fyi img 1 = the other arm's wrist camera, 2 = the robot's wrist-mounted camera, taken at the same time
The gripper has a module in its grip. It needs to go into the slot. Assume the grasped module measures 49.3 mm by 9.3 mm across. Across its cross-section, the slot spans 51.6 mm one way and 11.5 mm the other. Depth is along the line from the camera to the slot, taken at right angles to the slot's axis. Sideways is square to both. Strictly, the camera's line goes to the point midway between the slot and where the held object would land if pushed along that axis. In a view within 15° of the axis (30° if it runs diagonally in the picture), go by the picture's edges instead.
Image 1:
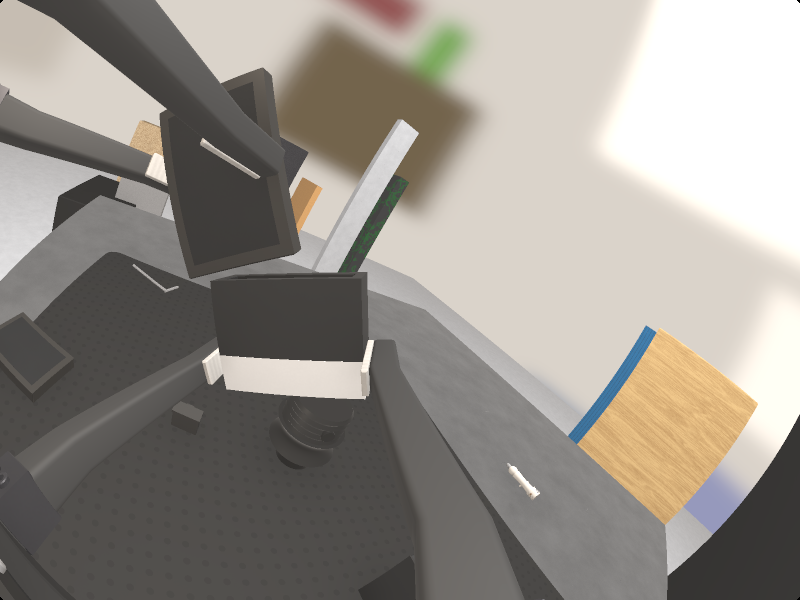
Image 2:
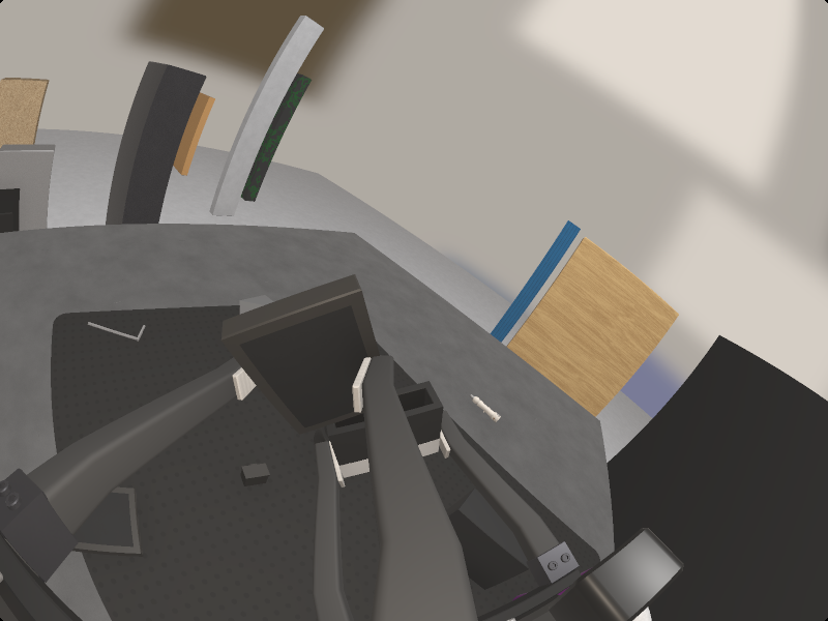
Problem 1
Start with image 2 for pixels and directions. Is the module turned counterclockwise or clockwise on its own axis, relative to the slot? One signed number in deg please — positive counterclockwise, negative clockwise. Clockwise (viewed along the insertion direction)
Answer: +1
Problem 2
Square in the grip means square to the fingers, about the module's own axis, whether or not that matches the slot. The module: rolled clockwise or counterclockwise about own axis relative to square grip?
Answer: Counterclockwise
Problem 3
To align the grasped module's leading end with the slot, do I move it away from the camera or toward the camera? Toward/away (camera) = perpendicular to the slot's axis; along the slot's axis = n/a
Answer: Away
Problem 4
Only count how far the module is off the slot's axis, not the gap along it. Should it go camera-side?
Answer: No.
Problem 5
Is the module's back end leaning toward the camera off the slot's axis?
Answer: Yes
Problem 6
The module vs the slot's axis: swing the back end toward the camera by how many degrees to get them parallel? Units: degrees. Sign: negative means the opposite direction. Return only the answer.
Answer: -10
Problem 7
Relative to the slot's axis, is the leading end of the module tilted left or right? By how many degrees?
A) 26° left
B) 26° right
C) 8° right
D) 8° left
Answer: C
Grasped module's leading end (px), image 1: (242, 264)
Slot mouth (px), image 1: (287, 275)
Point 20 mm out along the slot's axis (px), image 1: (286, 223)
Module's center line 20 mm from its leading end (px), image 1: (230, 215)
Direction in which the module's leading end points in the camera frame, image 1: [0.16, 0.93, 0.34]
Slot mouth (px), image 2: (382, 407)
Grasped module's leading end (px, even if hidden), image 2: (344, 411)
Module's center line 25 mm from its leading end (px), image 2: (328, 385)
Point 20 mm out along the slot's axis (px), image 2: (379, 380)
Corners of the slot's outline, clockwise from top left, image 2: (331, 410), (425, 387), (433, 402), (334, 427)
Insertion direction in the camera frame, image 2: [0.00, 0.83, 0.56]
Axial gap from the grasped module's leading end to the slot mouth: 5.0 mm
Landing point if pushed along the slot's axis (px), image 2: (345, 417)
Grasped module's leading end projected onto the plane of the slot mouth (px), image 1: (242, 277)
